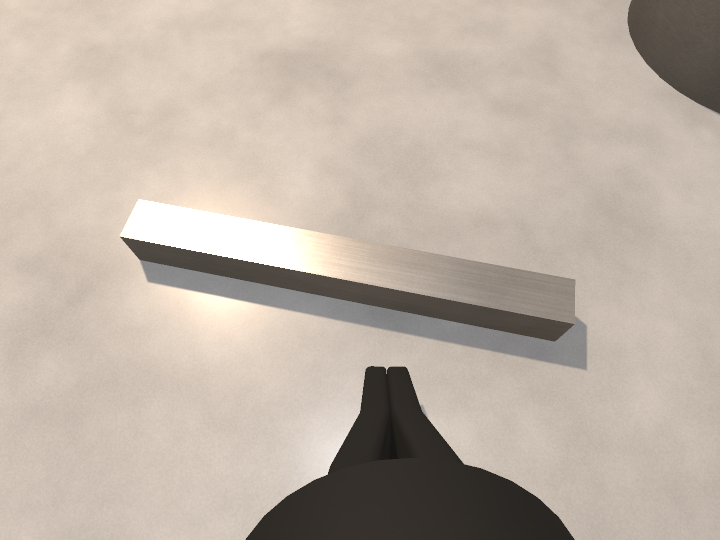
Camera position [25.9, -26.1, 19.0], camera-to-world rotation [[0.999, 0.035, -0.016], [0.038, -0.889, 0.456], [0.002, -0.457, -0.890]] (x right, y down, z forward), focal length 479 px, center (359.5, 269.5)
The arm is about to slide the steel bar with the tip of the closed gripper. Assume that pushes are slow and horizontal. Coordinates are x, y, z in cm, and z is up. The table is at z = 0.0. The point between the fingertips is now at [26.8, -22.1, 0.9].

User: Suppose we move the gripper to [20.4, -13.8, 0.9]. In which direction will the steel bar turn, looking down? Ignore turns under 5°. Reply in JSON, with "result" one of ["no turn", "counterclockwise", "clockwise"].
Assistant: {"result": "clockwise"}

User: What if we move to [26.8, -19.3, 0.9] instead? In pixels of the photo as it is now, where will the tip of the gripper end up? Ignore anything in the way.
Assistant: [387, 324]
